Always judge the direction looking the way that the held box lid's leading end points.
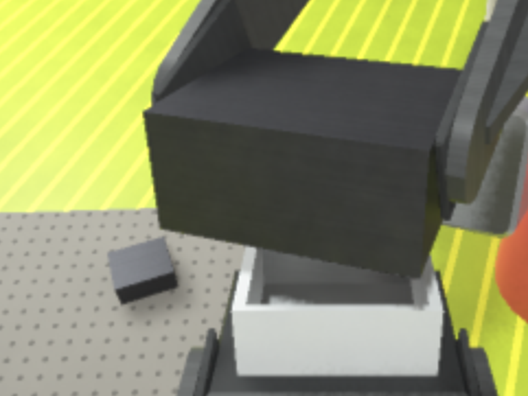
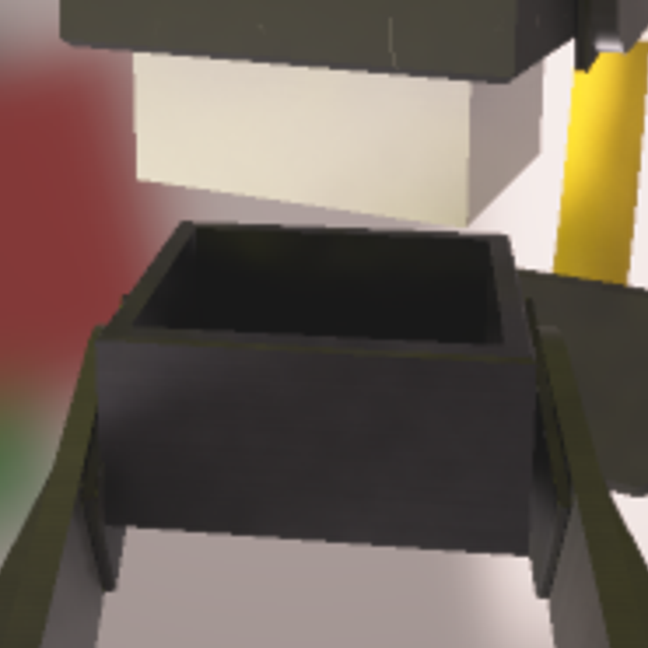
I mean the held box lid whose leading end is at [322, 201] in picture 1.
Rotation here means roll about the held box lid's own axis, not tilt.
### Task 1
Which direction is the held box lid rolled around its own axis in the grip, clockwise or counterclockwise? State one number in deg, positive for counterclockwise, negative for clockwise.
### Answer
+6
